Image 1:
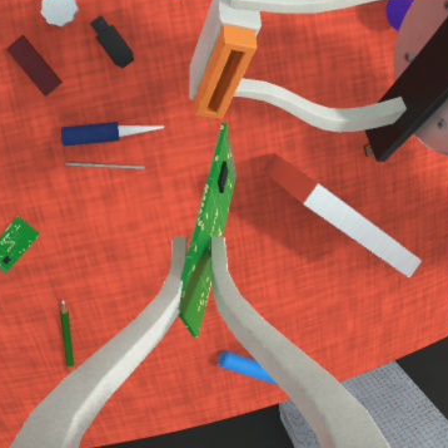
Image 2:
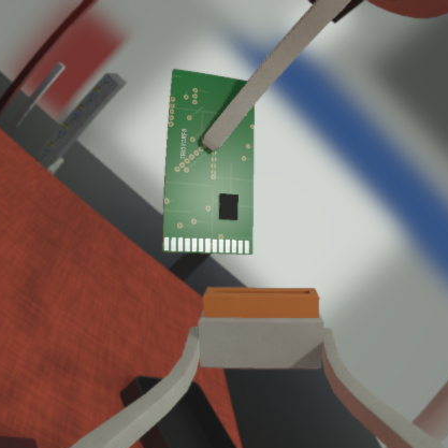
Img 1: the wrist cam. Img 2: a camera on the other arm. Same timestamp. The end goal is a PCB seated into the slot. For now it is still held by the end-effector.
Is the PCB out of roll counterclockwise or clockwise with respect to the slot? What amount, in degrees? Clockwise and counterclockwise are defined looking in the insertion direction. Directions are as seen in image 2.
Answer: counterclockwise, 24 degrees
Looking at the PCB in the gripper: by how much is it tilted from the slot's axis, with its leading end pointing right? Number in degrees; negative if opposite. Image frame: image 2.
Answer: -1
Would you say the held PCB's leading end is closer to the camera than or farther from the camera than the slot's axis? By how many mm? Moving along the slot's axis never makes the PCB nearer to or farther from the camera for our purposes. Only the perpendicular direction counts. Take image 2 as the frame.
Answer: closer, 5.1 mm
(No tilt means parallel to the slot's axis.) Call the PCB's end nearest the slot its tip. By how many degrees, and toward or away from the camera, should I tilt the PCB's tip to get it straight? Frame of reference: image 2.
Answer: 14 degrees, away from the camera.
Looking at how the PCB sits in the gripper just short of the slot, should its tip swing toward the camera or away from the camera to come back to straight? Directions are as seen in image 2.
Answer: Its tip should swing 14° away from the camera.
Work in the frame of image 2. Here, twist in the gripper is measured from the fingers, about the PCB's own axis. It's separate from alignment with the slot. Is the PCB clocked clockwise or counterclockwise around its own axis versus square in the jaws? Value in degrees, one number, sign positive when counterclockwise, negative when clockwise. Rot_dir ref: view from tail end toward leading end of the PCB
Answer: 9
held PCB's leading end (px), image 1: (229, 150)
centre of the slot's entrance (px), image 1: (223, 84)
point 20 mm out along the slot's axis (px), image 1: (226, 140)
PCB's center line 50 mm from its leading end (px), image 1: (192, 302)
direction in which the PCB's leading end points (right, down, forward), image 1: [0.23, -0.79, 0.57]
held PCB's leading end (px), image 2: (208, 253)
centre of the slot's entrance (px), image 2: (261, 291)
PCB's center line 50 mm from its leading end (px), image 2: (213, 93)
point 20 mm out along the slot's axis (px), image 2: (261, 226)
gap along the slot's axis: 12.9 mm
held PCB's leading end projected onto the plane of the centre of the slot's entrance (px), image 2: (209, 296)
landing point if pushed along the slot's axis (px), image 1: (228, 116)
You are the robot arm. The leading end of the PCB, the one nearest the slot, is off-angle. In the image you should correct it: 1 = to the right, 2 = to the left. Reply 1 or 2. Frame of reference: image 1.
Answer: 2
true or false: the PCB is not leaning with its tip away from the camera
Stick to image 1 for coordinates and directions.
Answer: false
